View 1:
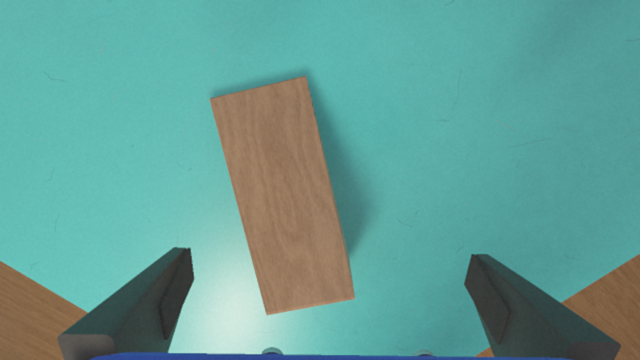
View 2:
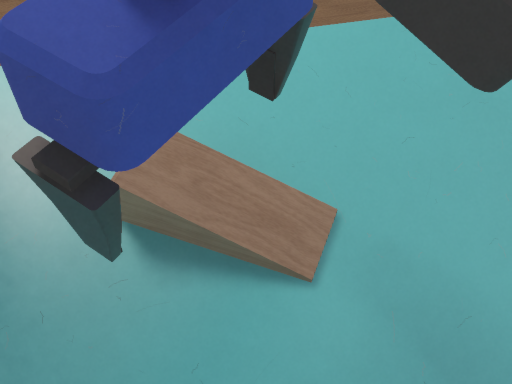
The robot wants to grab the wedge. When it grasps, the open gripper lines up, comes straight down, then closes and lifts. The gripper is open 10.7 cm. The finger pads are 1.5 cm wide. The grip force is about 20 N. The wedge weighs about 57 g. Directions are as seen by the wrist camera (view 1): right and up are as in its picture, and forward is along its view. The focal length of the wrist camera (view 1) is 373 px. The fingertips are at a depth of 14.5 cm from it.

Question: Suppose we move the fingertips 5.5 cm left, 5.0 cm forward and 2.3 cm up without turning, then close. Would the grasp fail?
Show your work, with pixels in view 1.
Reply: Open fingertips: [120, 198] and [326, 203]
Their height above the table: 0.8 cm
Way in: a finger hits the wedge at [328, 230].
Answer: Yes

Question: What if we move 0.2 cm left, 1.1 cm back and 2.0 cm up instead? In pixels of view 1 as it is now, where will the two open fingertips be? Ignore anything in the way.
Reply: [175, 214] and [473, 221]

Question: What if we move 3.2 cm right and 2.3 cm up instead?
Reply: [276, 203] and [548, 210]

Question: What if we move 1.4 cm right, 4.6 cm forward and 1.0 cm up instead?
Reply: [251, 223] and [459, 228]

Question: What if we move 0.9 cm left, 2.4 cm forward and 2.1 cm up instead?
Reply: [191, 204] and [427, 210]

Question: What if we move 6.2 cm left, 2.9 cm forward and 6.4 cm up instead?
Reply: [81, 111] and [312, 118]

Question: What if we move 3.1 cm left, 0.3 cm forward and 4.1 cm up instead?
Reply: [118, 156] and [388, 164]
